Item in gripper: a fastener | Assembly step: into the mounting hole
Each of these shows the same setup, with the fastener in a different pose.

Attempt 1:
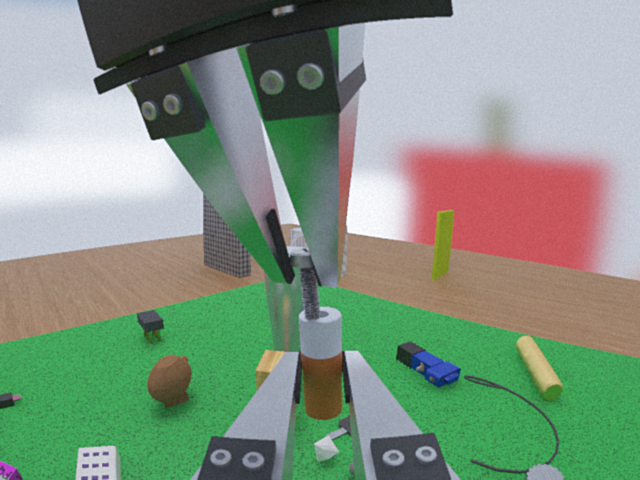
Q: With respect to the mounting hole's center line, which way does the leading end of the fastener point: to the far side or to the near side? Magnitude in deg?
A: near side, 1°
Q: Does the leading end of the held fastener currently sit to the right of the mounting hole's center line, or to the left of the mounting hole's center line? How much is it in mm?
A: left, 3 mm
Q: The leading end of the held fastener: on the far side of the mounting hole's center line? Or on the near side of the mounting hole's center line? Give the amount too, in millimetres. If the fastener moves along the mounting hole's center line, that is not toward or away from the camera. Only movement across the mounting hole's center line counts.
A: near side, 8 mm
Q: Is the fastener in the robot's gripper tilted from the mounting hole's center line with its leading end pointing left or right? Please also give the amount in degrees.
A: right, 3°
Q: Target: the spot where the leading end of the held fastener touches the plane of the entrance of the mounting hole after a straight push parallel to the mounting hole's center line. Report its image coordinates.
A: (312,322)
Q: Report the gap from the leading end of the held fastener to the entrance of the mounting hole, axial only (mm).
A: 2 mm

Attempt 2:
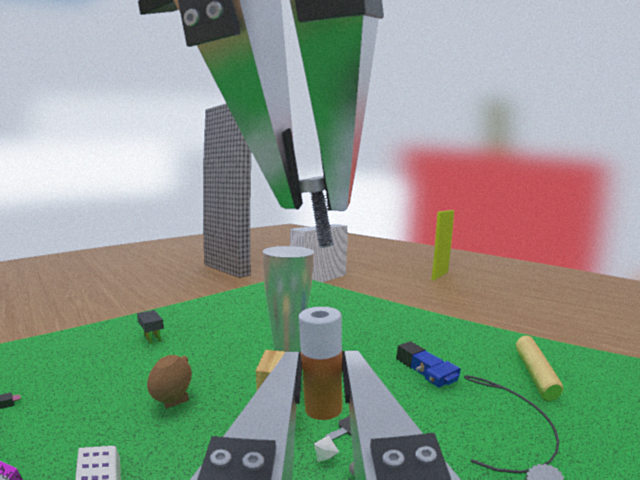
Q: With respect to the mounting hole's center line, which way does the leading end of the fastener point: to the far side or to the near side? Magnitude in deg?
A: far side, 2°
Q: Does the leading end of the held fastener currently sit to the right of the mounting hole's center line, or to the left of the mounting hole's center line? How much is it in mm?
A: right, 3 mm
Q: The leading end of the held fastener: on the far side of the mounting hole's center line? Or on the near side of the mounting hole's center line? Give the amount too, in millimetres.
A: near side, 1 mm
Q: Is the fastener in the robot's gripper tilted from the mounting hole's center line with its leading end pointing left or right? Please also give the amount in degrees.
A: right, 8°
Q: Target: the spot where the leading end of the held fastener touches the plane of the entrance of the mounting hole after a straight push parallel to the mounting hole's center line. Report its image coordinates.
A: (328,314)
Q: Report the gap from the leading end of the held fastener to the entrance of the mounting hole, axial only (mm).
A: 27 mm

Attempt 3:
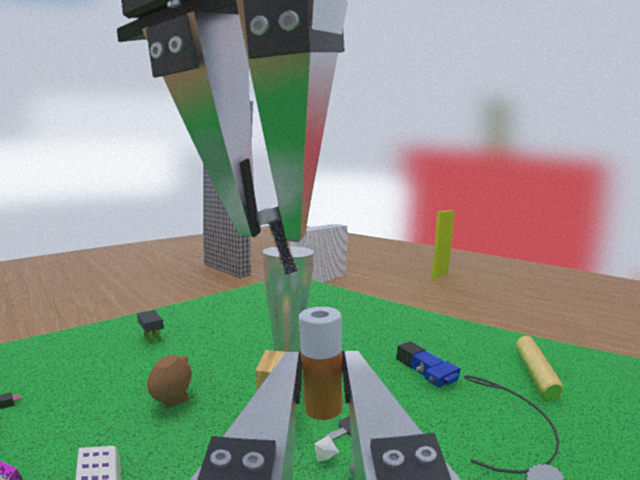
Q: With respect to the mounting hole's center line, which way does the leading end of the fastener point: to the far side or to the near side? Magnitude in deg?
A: near side, 10°
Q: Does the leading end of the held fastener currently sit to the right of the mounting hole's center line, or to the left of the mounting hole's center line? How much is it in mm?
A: left, 10 mm
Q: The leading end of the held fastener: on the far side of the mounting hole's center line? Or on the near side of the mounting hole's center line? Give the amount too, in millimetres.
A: near side, 2 mm
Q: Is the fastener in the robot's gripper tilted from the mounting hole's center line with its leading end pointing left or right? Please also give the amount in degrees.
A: right, 16°
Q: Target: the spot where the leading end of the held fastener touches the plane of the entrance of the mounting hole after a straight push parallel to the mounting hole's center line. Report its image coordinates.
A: (294,317)
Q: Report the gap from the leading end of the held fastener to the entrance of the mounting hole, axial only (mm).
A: 17 mm
